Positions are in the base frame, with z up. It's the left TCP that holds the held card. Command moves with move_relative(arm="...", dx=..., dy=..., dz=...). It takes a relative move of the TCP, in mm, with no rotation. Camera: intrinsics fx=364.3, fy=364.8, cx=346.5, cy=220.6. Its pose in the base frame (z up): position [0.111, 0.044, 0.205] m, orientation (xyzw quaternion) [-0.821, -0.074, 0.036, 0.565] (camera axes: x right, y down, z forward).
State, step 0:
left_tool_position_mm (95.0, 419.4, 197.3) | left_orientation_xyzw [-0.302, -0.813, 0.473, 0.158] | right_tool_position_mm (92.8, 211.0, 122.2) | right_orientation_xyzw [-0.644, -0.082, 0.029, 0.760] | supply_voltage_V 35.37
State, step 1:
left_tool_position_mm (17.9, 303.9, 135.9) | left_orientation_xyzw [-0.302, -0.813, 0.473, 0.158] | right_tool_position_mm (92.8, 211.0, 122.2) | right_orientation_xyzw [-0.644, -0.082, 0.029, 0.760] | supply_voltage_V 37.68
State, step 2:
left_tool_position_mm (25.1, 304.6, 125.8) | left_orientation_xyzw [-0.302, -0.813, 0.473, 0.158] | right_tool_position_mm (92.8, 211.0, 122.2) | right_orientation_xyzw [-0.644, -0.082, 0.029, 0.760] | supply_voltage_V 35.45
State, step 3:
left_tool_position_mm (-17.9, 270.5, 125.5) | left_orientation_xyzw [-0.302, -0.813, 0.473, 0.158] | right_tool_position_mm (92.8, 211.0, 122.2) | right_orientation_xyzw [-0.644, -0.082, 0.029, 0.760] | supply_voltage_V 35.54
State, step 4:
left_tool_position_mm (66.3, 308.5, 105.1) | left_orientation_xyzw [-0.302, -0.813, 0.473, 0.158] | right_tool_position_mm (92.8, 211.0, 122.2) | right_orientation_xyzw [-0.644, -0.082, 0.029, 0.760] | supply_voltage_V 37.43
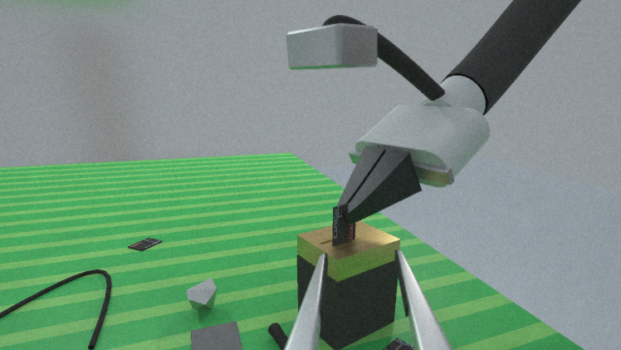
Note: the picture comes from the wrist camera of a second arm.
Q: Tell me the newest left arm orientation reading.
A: [-0.302, -0.813, 0.473, 0.158]

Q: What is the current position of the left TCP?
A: (66.3, 308.5, 105.1)
